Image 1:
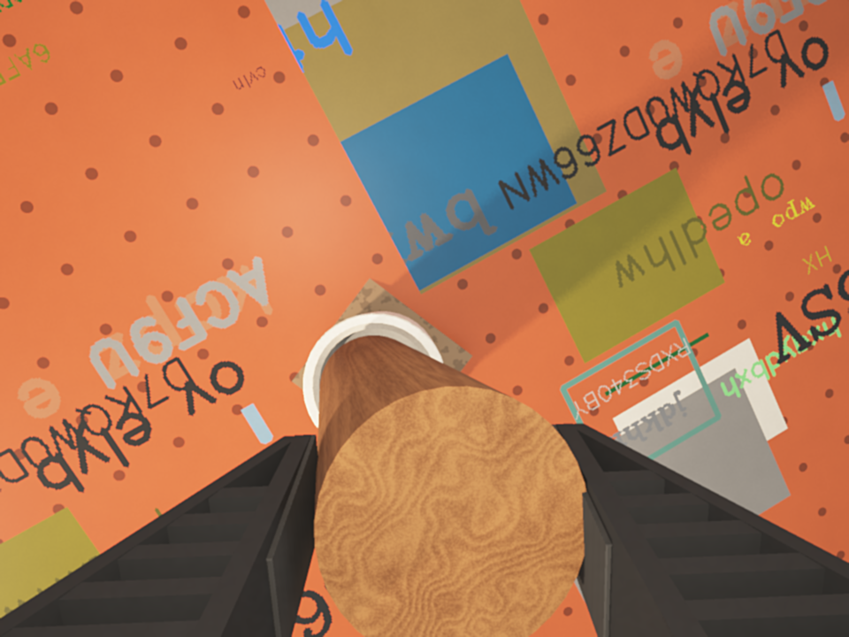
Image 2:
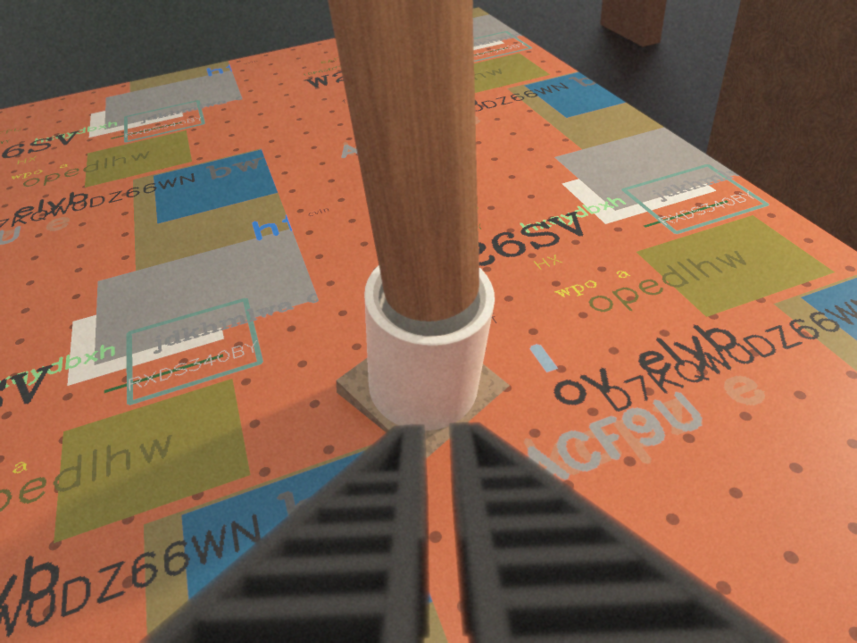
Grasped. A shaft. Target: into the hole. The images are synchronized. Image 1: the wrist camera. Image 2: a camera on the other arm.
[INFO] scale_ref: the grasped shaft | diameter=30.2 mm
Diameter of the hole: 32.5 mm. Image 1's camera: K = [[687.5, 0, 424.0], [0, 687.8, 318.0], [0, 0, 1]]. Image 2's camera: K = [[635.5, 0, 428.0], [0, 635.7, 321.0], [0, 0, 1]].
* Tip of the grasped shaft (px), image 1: (373, 388)
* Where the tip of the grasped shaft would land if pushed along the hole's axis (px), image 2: (430, 291)
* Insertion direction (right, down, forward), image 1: [-0.02, -0.02, 1.00]
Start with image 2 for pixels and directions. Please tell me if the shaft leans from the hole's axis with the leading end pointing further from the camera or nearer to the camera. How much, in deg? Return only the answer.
1° nearer
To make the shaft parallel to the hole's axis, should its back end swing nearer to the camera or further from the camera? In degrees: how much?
1° nearer
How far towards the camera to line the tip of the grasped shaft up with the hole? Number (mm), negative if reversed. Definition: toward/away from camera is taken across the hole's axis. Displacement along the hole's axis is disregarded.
0.5
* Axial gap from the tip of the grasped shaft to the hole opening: 3.1 mm
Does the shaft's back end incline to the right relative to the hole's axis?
No
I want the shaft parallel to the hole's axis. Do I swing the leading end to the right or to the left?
Left
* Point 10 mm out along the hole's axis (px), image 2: (431, 270)
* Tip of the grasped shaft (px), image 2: (431, 284)
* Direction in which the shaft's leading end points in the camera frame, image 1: [-0.15, -0.02, 0.99]
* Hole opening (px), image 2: (429, 292)
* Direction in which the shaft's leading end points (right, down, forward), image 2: [0.08, 0.65, 0.75]
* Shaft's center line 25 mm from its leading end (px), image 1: (381, 400)
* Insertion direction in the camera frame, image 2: [-0.05, 0.64, 0.77]
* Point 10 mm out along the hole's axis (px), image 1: (373, 389)
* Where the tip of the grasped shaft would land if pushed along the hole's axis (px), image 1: (374, 387)
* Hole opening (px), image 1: (375, 385)
